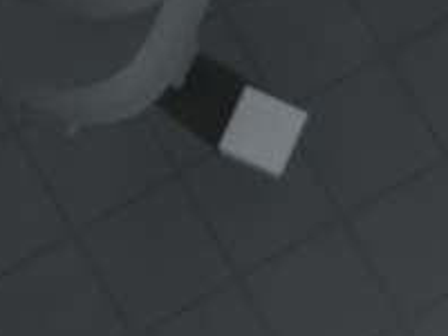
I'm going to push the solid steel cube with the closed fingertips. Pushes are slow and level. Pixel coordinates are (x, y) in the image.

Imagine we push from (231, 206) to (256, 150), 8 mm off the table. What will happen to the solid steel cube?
It slides along with almost no turn.
